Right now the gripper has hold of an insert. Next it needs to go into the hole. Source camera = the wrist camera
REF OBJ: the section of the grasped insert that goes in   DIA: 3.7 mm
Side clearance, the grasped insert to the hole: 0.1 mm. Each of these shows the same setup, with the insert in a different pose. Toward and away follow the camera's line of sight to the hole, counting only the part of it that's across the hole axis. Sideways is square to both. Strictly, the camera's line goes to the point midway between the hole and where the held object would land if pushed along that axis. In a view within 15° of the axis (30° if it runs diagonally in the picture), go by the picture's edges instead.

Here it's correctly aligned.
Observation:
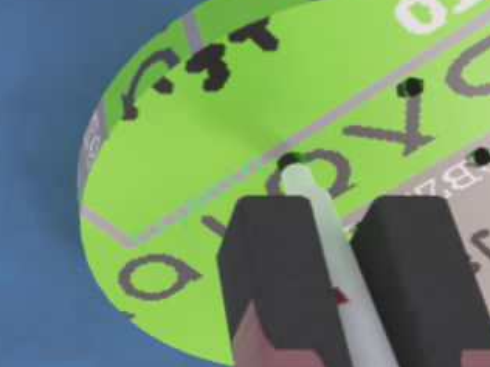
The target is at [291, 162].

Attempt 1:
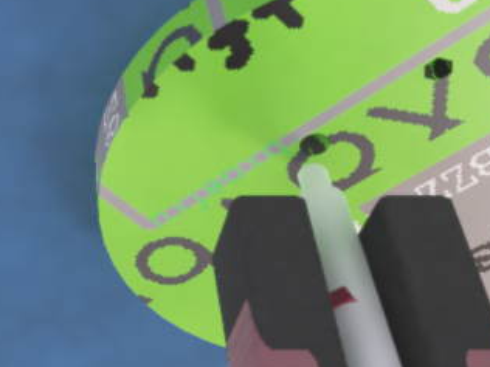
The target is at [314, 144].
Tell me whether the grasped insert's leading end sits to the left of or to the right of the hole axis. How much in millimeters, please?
1.4 mm left

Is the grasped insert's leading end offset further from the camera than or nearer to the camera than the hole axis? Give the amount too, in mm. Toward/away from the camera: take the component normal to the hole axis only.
3.0 mm further

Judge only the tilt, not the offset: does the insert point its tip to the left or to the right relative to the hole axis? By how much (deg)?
2° right
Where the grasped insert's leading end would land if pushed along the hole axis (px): [309, 163]
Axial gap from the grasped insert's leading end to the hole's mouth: 1.8 mm

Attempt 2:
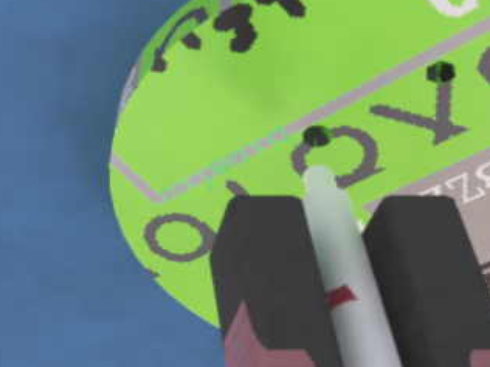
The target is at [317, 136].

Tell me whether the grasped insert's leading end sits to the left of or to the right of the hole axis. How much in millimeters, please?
0.5 mm left

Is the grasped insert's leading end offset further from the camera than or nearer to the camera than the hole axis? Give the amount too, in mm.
1.6 mm further

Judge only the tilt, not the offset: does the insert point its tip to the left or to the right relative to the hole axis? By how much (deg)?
6° left
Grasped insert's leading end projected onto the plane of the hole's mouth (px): [314, 145]
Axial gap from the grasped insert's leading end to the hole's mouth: 5.7 mm

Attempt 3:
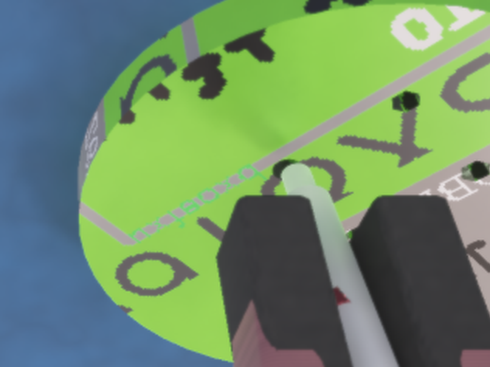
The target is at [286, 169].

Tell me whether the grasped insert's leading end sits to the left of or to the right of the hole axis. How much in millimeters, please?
0.9 mm right

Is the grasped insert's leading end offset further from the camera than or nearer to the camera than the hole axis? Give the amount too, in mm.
1.9 mm nearer

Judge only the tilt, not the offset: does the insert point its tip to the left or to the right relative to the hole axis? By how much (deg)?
3° left
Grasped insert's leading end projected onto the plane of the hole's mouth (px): [291, 158]
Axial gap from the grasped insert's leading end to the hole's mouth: 2.7 mm

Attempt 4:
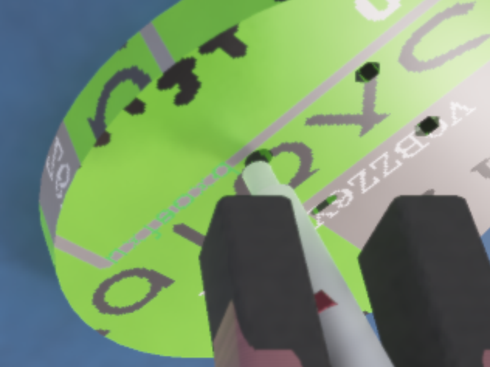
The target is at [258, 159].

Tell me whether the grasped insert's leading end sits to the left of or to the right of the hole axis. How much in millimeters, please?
1.0 mm left

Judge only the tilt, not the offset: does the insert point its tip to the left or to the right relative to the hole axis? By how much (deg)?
3° right
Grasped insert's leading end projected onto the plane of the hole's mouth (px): [250, 162]
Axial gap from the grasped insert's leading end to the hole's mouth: 1.5 mm

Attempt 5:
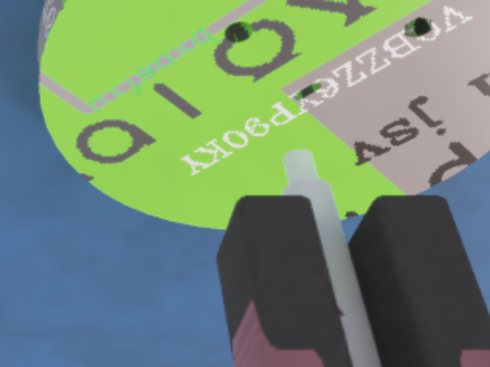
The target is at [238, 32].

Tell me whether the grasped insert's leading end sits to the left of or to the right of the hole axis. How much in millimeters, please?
2.7 mm right

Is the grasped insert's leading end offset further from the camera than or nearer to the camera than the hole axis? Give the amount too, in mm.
7.5 mm further

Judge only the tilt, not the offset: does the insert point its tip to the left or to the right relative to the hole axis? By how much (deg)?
2° right
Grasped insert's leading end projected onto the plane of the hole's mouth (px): [268, 63]
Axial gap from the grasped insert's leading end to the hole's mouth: 16.6 mm
